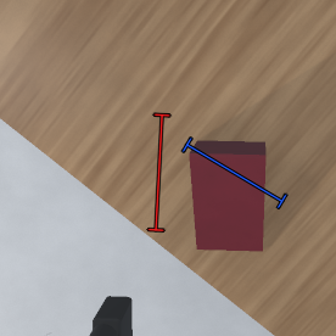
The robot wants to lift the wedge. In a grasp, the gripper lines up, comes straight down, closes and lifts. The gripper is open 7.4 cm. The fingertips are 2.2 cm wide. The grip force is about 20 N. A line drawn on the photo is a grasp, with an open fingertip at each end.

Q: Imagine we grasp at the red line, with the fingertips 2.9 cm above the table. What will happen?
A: The fingers miss it, and close on air.
